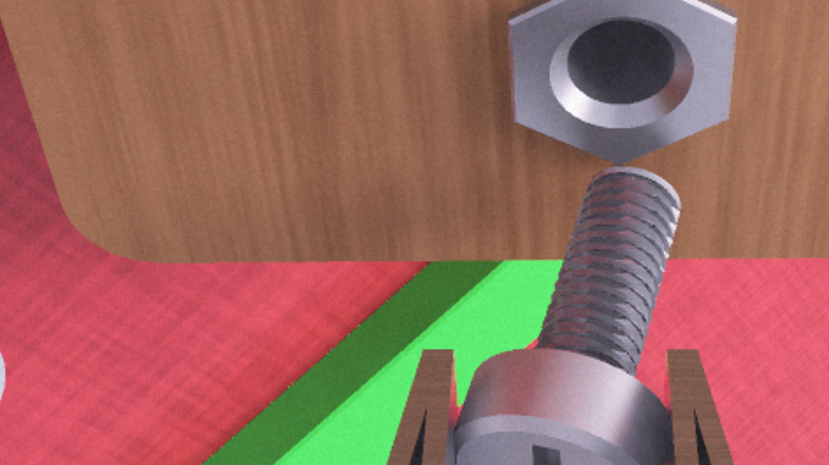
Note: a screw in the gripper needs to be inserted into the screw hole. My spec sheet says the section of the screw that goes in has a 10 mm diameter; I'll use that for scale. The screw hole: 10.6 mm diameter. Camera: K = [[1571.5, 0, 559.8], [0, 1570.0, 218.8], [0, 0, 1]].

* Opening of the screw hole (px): [621, 74]
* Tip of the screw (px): [634, 196]
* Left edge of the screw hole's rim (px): [566, 77]
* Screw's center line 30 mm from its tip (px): [559, 447]
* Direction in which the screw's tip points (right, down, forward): [0.25, -0.76, 0.60]
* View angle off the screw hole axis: 40°
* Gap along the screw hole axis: 2.6 mm
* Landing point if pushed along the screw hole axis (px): [633, 178]

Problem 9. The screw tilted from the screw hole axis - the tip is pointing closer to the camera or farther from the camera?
Closer

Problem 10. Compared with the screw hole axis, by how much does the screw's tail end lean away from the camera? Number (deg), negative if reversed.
6

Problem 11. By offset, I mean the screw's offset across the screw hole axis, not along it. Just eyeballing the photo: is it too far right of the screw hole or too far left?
It's too far right.

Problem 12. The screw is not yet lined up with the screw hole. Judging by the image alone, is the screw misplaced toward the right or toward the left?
Toward the right

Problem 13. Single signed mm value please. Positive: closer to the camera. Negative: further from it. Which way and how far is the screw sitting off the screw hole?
-13.9

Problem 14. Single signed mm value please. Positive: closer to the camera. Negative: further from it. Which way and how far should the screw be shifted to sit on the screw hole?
13.9
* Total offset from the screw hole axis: 14.0 mm
